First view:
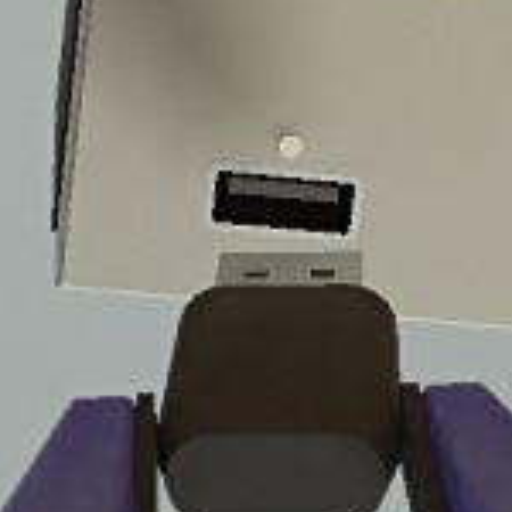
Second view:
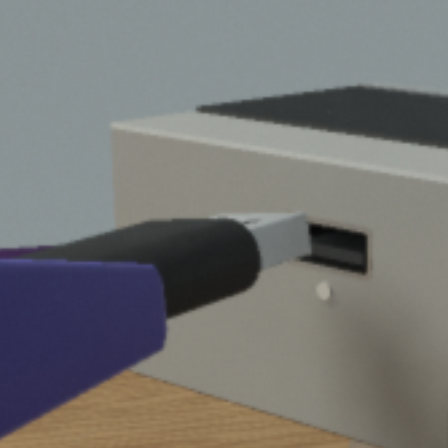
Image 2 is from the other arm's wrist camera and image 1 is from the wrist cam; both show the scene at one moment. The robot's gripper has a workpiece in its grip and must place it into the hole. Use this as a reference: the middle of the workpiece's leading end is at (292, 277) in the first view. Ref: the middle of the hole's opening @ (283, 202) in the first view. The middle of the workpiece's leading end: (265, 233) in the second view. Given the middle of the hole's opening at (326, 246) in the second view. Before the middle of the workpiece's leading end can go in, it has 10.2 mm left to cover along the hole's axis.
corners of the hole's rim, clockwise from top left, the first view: (216, 169), (356, 183), (349, 235), (210, 222)
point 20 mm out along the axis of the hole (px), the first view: (305, 286)
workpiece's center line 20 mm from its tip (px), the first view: (284, 367)
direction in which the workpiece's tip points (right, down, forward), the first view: [0.07, -0.13, 0.99]
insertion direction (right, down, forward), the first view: [-0.04, -0.16, 0.99]
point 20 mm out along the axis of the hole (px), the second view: (203, 276)
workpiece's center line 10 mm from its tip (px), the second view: (209, 251)
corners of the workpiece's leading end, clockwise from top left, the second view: (219, 214), (307, 211), (312, 253), (225, 255)
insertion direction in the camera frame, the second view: [0.64, -0.29, 0.71]
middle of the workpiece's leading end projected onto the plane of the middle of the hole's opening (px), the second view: (325, 220)
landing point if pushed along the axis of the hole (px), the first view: (281, 235)
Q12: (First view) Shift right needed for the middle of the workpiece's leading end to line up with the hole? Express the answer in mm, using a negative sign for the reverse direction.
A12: 1
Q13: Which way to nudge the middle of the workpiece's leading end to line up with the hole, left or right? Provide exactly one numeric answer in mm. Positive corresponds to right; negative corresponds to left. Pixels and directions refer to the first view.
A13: 1
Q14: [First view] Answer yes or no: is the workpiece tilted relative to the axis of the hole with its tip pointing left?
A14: no
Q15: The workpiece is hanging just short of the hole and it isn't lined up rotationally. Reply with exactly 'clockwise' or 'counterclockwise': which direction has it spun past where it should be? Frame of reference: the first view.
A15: counterclockwise
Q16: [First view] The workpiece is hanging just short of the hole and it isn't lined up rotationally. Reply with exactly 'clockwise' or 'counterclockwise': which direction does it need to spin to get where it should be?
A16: clockwise
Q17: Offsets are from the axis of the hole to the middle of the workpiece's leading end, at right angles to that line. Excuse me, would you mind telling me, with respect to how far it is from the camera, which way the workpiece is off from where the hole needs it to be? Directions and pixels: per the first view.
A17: Too far from the camera
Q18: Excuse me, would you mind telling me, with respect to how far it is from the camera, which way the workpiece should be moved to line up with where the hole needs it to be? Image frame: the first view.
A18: Nearer the camera
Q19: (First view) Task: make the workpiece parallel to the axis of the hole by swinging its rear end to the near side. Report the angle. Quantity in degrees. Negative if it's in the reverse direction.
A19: -3
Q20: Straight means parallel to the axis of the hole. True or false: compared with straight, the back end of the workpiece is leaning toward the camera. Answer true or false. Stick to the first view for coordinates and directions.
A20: true
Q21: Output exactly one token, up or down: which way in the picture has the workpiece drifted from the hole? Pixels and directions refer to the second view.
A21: up
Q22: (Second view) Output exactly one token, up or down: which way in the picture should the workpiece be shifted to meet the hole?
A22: down
